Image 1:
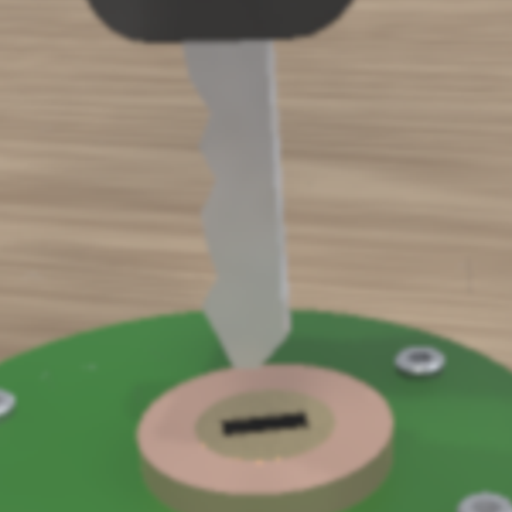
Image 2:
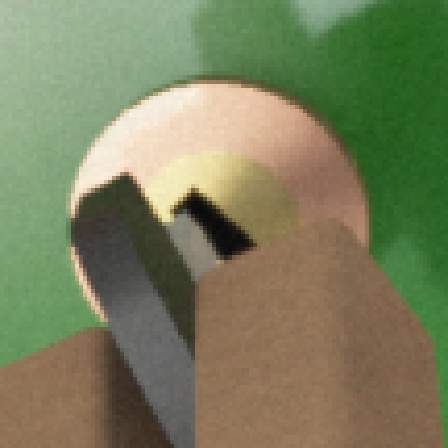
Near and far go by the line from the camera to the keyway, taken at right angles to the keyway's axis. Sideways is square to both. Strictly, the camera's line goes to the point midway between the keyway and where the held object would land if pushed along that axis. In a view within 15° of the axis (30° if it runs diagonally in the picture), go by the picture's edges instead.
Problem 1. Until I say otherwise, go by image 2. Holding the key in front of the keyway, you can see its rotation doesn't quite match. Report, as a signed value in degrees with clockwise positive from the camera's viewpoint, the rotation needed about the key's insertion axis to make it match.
-19 degrees
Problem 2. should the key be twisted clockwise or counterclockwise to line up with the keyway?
counterclockwise
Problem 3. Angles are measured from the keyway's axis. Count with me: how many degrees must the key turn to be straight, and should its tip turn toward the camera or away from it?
7 degrees, toward the camera.
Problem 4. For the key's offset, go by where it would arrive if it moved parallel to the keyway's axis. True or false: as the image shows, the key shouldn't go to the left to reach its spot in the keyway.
True
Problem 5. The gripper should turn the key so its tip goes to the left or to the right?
So the tip goes to the right.
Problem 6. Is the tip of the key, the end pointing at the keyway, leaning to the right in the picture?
No
